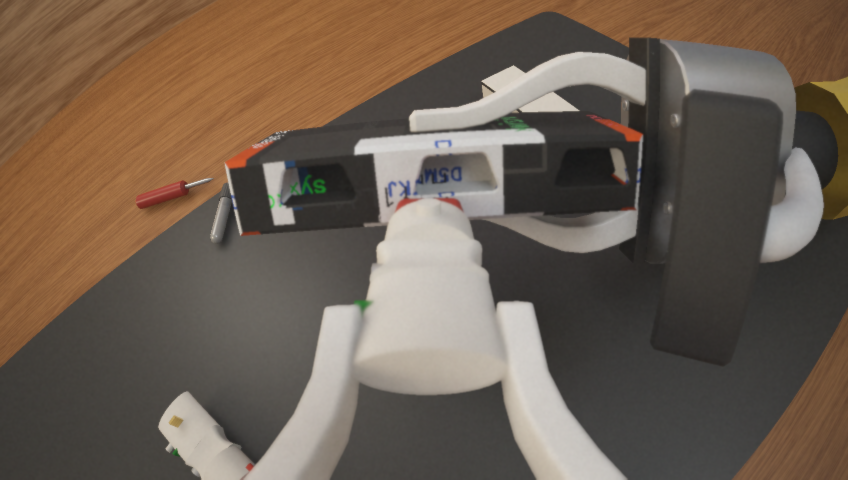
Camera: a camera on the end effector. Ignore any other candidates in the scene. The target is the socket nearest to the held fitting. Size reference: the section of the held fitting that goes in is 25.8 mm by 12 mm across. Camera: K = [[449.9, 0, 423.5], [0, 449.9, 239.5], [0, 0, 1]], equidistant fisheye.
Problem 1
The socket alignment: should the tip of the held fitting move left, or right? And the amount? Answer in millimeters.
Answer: 9.7 mm right
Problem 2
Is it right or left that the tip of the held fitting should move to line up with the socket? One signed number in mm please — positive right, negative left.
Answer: 9.7
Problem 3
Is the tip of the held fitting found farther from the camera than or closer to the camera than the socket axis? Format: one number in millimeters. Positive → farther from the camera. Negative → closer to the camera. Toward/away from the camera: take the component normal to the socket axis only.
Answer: 11.9
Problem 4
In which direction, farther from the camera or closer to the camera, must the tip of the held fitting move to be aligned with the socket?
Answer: Closer
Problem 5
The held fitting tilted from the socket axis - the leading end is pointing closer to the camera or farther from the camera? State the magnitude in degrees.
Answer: 1.2° closer
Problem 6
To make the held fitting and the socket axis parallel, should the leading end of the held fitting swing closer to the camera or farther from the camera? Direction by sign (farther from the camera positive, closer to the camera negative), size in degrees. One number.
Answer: 1.2
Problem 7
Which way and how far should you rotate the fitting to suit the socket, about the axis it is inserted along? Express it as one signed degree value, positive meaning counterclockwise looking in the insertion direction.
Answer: +3.1°
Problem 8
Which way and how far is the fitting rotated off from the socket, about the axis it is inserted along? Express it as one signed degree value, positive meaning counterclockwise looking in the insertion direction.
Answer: -3.1°
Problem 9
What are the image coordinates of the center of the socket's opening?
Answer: [456, 174]
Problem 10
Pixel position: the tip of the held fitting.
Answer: [429, 215]
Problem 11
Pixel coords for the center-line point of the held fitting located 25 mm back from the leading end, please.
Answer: [429, 249]
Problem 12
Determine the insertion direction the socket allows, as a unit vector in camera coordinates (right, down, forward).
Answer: [0.01, -0.40, 0.92]
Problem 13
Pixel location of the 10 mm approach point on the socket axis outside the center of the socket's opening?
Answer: [457, 183]
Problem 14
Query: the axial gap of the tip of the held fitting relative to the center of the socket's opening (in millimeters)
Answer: 2.2
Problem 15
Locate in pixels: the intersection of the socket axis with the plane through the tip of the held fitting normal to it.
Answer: [456, 176]
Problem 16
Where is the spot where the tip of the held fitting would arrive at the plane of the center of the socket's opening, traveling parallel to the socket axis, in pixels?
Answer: [429, 212]
